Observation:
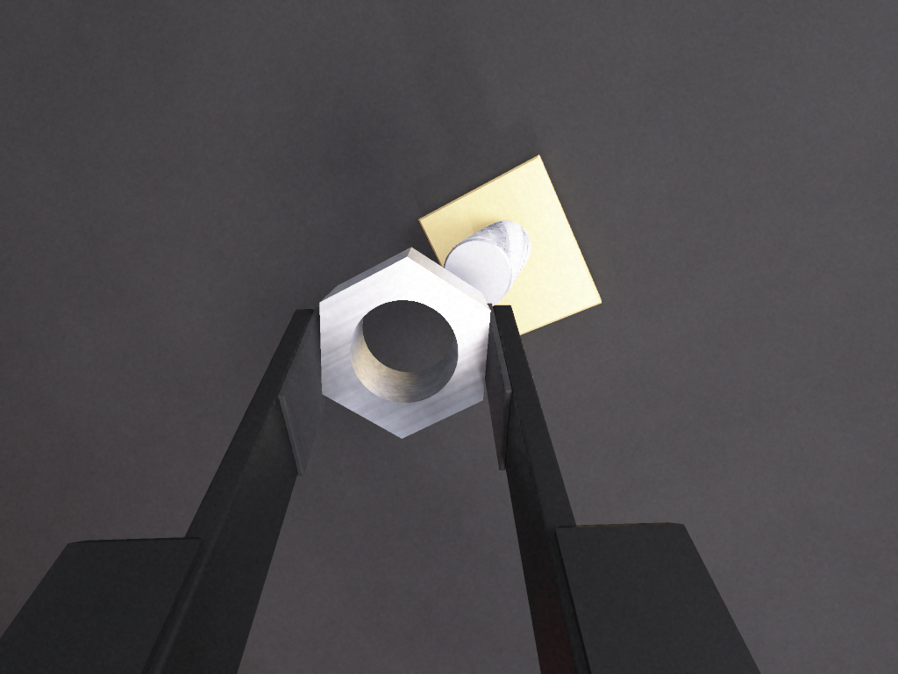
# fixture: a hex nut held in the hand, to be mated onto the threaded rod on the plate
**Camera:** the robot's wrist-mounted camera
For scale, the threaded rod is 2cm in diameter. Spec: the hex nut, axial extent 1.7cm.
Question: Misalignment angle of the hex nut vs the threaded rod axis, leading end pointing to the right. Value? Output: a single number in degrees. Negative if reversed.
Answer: -16

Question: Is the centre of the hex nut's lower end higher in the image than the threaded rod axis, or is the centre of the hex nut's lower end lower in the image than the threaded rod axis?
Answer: lower

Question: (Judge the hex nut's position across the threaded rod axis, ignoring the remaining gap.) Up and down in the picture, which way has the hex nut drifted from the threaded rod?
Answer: Down

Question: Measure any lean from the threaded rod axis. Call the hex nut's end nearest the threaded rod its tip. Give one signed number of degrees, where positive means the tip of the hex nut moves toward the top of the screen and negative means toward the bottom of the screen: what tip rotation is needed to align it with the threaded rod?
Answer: 2
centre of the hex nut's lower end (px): (408, 329)
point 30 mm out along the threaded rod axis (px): (449, 301)
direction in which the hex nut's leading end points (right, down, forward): [-0.03, -0.30, 0.95]
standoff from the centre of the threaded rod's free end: 28 mm
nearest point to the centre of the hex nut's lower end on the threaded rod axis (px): (451, 299)
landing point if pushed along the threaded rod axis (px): (441, 299)
